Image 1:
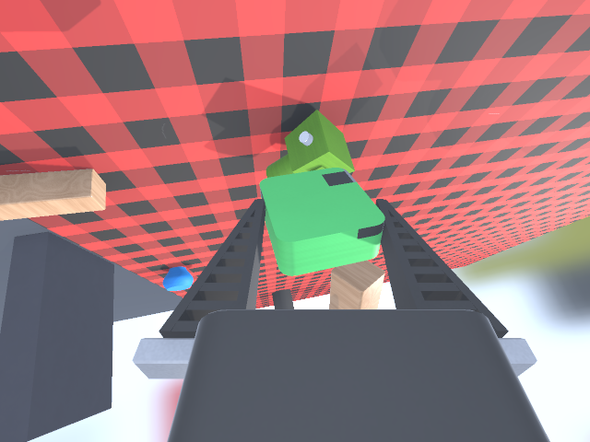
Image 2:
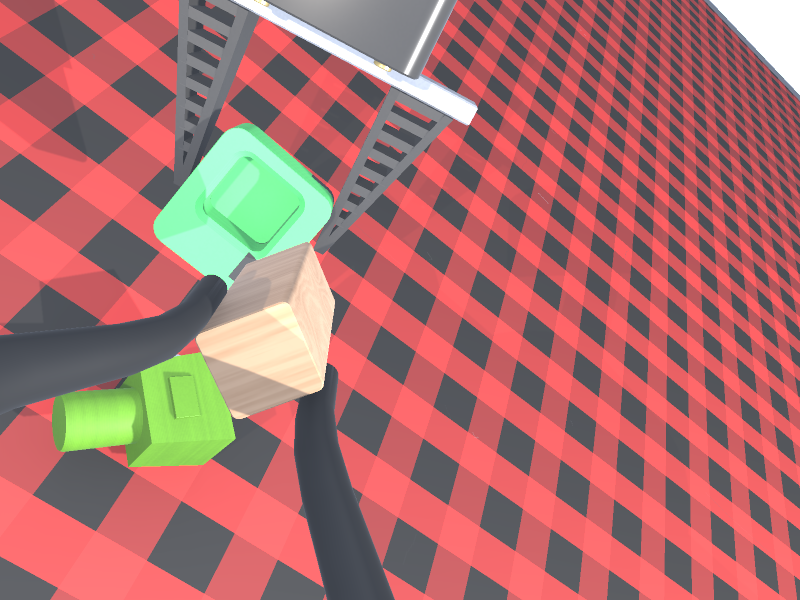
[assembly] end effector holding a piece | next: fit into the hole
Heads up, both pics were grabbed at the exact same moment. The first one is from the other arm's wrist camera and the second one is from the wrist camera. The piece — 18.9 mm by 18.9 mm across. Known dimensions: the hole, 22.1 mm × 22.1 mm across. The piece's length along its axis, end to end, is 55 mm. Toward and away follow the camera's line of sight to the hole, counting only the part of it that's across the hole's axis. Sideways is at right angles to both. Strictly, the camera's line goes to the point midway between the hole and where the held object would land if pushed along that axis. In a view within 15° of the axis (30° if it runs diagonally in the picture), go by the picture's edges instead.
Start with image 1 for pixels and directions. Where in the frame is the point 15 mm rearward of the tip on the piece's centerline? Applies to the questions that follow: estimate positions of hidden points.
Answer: (355, 292)
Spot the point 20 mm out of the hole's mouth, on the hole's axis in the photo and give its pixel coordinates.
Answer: (317, 272)
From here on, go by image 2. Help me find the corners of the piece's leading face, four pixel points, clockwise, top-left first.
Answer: (242, 265), (309, 240), (336, 305), (271, 329)
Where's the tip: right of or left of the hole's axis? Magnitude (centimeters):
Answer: 2.04 cm right
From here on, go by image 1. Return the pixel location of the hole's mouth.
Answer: (318, 238)
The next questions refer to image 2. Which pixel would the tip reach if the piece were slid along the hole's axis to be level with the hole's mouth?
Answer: (301, 257)
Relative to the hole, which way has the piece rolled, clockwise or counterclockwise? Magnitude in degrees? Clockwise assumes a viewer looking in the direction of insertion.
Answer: 28° clockwise
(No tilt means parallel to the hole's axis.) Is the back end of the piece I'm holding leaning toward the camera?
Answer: Yes.
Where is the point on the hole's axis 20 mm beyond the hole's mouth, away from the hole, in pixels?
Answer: (236, 221)
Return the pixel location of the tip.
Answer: (290, 285)
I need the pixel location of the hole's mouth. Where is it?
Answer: (250, 206)
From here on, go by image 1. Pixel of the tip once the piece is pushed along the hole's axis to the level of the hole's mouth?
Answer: (364, 225)
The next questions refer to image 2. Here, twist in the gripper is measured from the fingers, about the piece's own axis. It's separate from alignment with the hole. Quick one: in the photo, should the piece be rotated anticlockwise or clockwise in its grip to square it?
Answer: It should be rotated anticlockwise in its grip.
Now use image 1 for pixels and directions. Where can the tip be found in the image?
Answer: (358, 271)
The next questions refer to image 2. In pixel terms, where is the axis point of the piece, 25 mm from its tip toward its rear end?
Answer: (278, 314)
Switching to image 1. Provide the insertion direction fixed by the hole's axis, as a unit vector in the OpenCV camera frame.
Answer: [-0.02, -0.79, -0.62]
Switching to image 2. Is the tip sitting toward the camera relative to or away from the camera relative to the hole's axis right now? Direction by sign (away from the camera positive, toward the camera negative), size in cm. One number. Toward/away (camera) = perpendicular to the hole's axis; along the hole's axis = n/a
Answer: 0.55
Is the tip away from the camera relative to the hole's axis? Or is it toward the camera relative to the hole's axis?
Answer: away
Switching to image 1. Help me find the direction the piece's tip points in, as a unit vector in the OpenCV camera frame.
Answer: [-0.02, -0.82, -0.57]
